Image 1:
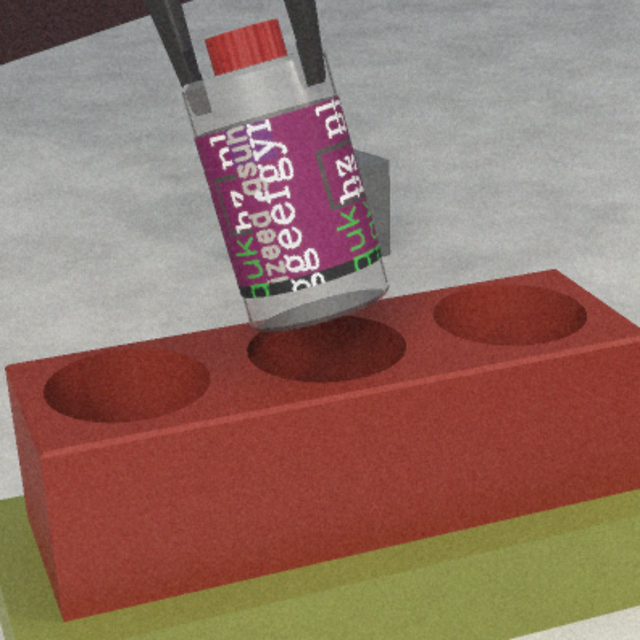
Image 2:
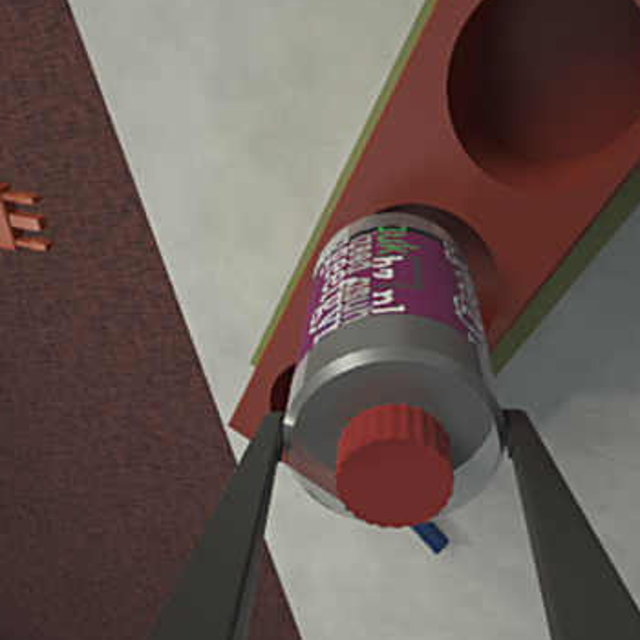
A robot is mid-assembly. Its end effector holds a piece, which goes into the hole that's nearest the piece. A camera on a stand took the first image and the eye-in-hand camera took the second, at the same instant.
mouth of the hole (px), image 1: [326, 347]
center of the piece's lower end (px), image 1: [321, 310]
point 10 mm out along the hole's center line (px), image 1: [325, 321]
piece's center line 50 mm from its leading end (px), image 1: [280, 167]
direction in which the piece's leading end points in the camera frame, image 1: [0.27, 0.93, 0.24]
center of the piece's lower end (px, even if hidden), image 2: [391, 288]
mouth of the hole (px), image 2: [418, 286]
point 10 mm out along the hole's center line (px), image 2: [409, 299]
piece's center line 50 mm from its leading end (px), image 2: [393, 370]
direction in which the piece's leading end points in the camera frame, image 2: [0.02, -0.60, 0.80]
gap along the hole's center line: 17.2 mm
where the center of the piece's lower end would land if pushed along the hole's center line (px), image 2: [408, 268]
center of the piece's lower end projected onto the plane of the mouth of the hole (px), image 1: [323, 355]

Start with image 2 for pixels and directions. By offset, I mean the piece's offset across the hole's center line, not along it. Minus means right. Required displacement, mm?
-3.7 mm

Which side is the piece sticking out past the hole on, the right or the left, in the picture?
left

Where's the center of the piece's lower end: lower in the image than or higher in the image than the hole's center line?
higher

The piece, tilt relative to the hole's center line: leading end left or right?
left

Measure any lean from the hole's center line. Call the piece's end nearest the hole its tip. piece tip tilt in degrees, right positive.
-19

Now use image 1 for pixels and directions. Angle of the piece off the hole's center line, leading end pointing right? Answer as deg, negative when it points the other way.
14

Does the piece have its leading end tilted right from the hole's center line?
yes
